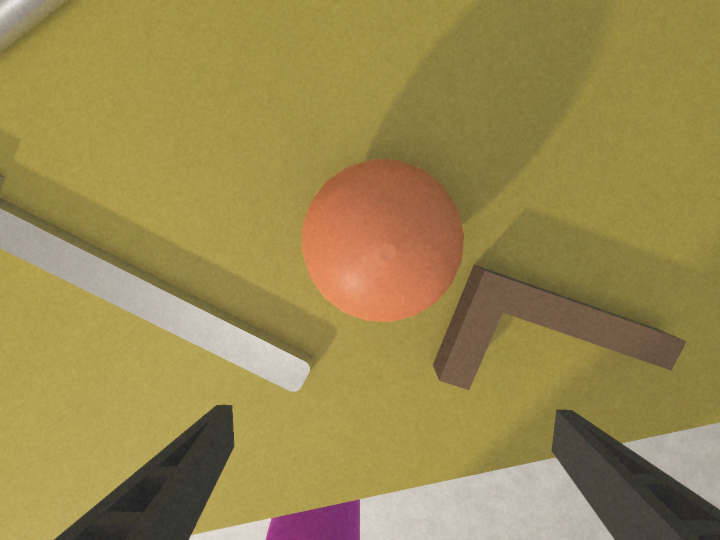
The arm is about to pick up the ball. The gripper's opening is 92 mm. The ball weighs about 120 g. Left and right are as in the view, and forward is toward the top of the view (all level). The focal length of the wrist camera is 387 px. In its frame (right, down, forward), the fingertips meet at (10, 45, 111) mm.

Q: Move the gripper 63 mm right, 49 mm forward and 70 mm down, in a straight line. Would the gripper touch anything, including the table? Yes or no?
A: Yes

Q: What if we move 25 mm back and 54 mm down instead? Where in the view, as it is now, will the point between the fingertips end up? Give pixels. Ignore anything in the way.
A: (382, 409)

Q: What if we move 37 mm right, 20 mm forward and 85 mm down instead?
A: (454, 289)

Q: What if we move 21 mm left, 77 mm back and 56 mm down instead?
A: (337, 508)
